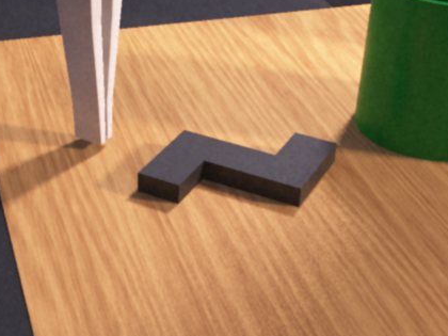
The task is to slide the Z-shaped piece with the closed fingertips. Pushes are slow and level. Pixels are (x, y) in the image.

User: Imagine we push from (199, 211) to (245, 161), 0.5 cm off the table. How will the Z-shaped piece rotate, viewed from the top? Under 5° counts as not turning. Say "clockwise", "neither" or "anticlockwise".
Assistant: neither
